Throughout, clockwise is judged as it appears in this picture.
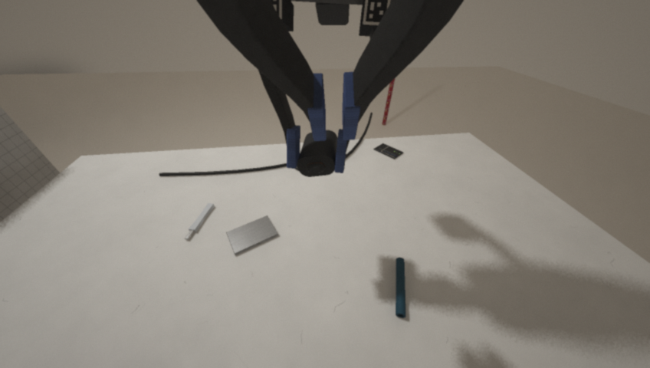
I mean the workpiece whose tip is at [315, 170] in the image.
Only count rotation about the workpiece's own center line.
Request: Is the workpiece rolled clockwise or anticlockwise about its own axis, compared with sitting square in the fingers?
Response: anticlockwise

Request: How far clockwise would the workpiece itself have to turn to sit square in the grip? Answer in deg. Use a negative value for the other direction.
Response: 15
